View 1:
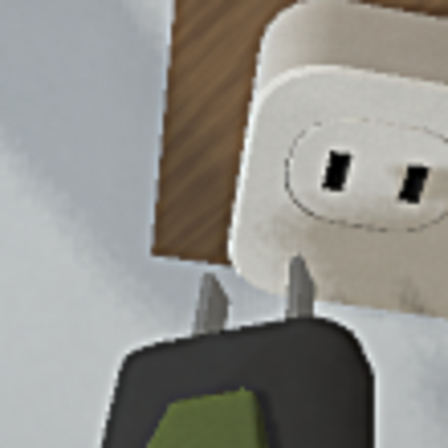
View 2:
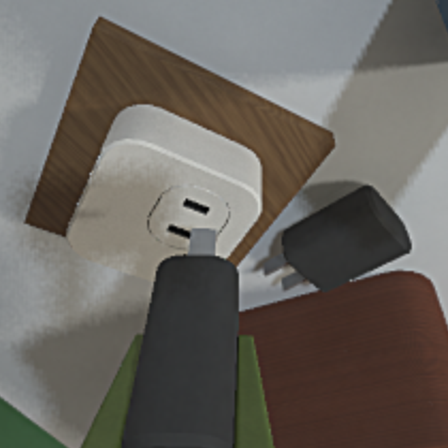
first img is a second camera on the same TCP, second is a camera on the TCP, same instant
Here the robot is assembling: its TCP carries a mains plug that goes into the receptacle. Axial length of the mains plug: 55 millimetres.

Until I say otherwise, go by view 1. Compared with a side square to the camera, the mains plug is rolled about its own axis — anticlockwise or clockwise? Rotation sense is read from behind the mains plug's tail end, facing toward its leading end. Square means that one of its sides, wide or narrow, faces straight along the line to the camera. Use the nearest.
Anticlockwise
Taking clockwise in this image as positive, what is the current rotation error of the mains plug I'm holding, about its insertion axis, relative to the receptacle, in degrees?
-27.8°
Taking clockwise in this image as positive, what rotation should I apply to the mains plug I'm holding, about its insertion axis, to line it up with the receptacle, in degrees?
+27.8°
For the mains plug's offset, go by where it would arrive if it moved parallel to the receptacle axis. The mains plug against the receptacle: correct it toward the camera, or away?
away
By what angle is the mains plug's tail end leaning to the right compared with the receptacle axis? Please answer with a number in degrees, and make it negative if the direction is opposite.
0.0
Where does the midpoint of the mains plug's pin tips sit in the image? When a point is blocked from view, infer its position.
(259, 277)
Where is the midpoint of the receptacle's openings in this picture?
(375, 178)
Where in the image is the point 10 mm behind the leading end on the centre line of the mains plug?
(253, 334)
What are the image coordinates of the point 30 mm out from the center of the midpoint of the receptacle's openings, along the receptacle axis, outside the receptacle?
(376, 323)
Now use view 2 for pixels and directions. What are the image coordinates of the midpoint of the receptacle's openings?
(187, 219)
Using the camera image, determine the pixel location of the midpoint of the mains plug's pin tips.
(205, 246)
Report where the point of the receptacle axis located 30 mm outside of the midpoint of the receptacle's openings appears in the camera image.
(176, 296)
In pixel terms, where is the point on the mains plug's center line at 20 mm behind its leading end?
(198, 310)
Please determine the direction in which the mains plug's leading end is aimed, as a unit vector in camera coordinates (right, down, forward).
[0.00, -0.65, 0.76]
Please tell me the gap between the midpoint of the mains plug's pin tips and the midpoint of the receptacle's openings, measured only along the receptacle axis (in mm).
25.1 mm
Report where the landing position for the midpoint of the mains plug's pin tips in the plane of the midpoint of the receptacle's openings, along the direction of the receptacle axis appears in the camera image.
(212, 185)
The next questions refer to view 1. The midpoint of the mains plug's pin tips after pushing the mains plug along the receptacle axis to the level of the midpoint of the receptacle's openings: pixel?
(273, 159)
